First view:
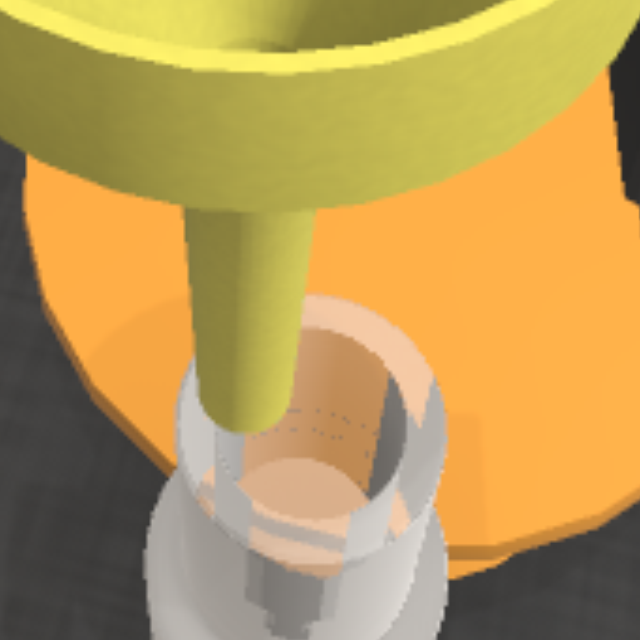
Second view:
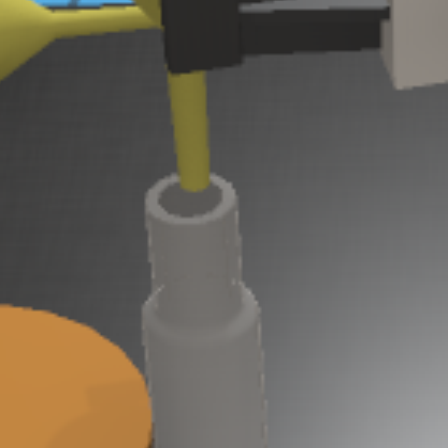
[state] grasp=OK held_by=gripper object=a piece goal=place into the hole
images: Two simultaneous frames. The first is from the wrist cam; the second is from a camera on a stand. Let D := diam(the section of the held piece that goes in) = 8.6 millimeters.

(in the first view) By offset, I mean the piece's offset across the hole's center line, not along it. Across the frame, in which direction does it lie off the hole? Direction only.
left
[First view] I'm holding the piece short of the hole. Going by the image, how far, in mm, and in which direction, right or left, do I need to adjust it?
5 mm, right
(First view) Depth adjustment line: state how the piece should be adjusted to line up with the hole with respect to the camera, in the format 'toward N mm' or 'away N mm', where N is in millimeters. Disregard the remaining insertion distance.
away 1 mm
